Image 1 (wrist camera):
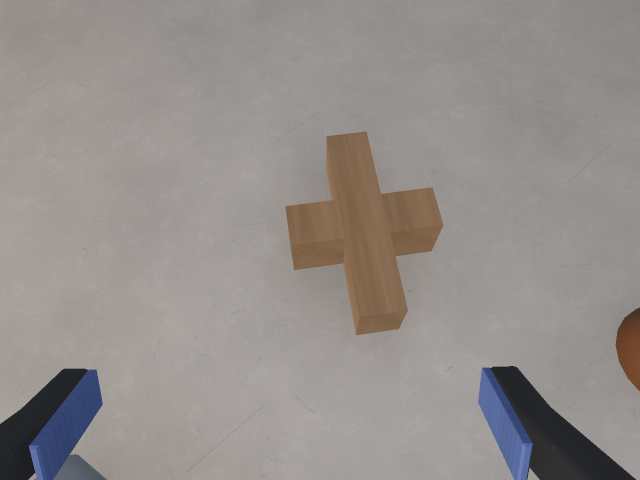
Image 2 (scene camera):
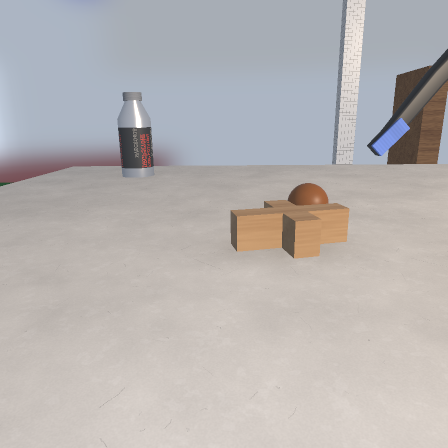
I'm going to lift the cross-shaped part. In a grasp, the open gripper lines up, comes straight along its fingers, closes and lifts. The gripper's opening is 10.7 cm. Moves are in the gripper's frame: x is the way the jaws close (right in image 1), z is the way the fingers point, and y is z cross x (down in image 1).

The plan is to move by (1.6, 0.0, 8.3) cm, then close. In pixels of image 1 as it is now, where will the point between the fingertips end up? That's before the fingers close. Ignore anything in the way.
(337, 272)

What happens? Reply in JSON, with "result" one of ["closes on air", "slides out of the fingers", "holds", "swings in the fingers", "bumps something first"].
{"result": "holds"}

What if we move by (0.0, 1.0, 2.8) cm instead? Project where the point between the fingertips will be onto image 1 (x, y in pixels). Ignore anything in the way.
(295, 361)

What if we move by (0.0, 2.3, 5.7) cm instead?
(299, 350)
